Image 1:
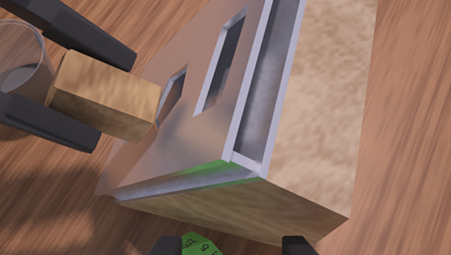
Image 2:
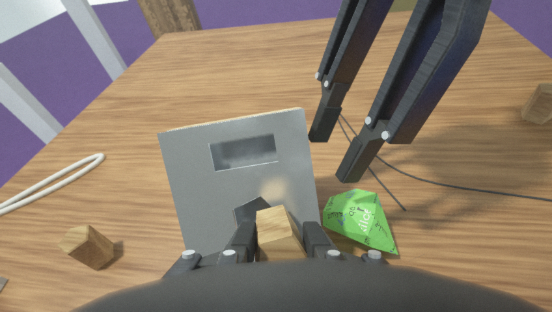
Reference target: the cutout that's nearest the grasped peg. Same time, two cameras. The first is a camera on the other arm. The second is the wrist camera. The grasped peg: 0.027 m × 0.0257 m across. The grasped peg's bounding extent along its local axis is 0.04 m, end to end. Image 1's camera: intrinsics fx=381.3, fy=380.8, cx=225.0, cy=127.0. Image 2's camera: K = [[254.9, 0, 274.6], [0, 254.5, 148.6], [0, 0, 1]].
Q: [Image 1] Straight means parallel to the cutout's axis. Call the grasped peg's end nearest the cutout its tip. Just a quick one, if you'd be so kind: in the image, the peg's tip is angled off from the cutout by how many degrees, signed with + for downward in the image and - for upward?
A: -4°
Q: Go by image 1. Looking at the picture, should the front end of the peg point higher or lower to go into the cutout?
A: lower
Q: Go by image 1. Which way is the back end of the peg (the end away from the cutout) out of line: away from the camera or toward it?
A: Toward it
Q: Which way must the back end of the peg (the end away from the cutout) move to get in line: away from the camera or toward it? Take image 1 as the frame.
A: Away from the camera
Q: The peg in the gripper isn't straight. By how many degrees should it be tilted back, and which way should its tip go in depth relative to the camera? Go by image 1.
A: 4°, tip toward the camera
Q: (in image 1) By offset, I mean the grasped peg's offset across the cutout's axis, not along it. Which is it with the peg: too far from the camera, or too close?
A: Too close to the camera, 3.2 mm.
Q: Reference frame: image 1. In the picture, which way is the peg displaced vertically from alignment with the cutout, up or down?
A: Down
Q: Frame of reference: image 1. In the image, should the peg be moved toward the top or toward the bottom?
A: Top
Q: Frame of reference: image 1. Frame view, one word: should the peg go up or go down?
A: up
